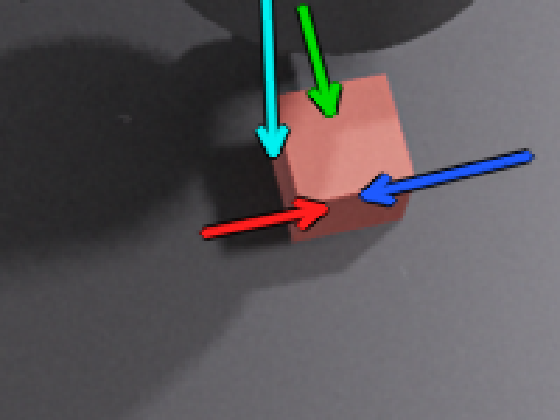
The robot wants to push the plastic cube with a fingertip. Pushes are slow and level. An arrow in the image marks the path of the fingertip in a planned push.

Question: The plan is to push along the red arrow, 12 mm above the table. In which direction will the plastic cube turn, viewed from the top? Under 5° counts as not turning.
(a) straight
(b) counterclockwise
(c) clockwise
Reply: b
